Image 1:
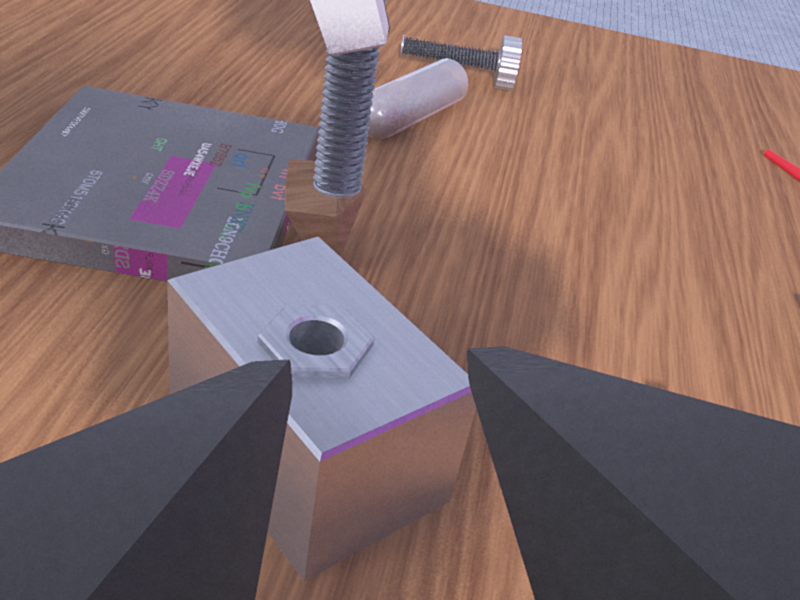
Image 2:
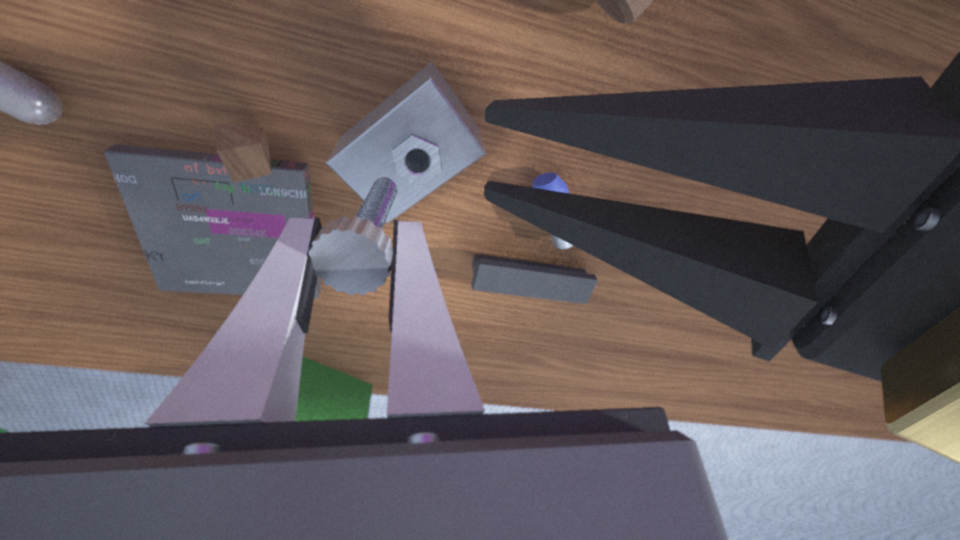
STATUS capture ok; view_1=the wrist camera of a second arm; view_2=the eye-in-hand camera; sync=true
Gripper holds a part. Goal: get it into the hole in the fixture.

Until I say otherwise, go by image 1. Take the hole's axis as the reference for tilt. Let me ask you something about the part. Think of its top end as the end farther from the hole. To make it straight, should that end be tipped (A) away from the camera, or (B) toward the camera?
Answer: B
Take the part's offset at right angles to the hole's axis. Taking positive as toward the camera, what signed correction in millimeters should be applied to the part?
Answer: +9.4 mm
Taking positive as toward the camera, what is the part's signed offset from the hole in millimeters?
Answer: -9.4 mm
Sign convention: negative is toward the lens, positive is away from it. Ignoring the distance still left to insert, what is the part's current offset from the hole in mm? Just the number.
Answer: 9.4
